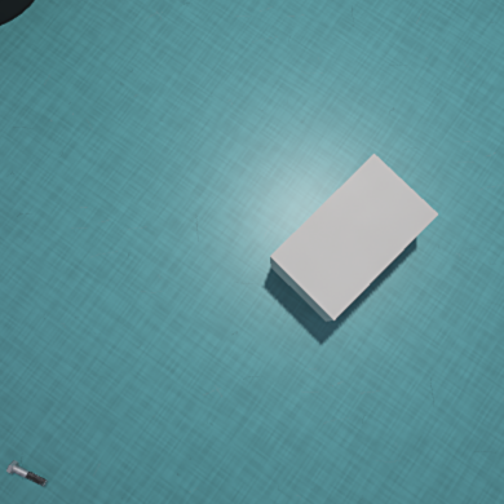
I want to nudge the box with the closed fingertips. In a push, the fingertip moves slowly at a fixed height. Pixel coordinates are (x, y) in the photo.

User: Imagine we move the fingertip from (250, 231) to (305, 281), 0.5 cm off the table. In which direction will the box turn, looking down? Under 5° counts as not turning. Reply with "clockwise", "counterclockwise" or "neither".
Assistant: counterclockwise
